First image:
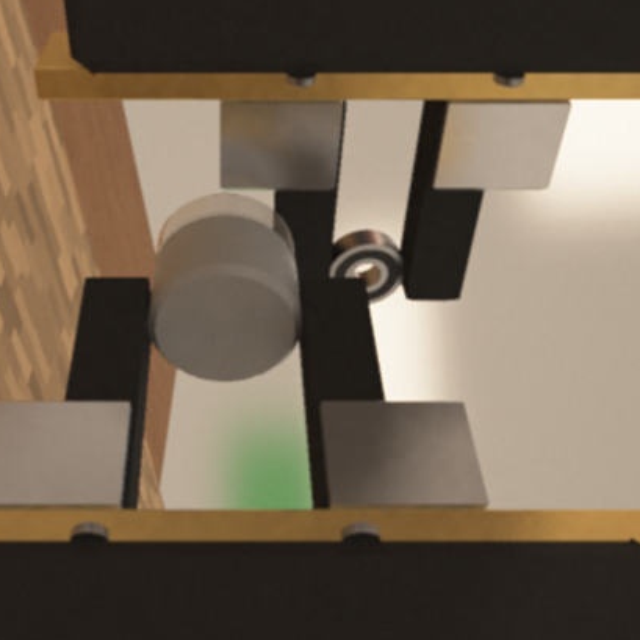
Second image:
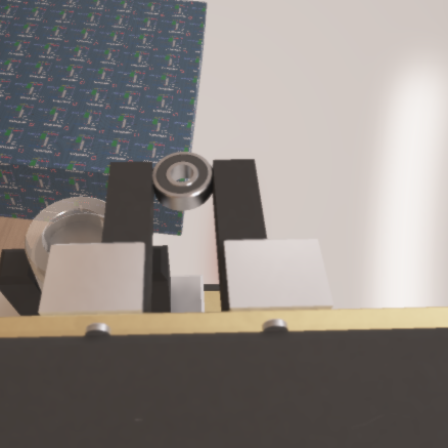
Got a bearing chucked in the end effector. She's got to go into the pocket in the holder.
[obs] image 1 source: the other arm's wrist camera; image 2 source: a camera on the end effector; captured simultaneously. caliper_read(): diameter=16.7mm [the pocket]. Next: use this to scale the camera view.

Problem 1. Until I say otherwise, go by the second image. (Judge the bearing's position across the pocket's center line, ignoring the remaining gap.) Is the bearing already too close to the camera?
No
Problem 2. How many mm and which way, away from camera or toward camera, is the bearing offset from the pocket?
6 mm away from the camera.
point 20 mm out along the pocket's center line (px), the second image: (60, 184)
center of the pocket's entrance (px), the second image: (74, 233)
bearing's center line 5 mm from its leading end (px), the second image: (182, 174)
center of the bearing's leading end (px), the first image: (366, 276)
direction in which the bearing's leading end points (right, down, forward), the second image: [0.08, 0.67, 0.74]
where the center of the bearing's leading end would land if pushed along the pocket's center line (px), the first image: (370, 293)
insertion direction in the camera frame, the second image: [0.02, 0.69, 0.72]
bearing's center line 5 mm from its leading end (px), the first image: (361, 261)
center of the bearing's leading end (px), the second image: (183, 186)
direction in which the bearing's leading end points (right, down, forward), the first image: [0.07, 0.62, -0.78]
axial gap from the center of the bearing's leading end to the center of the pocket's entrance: 6 mm
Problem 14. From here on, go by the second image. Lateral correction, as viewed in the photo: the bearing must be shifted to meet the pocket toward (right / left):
Left
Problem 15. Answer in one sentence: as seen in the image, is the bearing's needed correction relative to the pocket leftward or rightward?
Its needed correction is leftward.
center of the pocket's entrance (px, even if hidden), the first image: (225, 251)
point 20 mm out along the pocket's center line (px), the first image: (225, 198)
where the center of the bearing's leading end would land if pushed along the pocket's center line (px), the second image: (184, 200)
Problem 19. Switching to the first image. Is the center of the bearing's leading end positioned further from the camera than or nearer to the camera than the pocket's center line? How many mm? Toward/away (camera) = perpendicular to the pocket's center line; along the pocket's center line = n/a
further, 15 mm
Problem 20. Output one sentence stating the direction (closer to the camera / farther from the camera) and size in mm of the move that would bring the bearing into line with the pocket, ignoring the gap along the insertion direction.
Move it 15 mm closer to the camera.
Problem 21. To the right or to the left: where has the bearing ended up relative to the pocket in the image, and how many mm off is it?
To the right, 28 mm
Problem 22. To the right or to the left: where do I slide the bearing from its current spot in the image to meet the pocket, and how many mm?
To the left, 28 mm
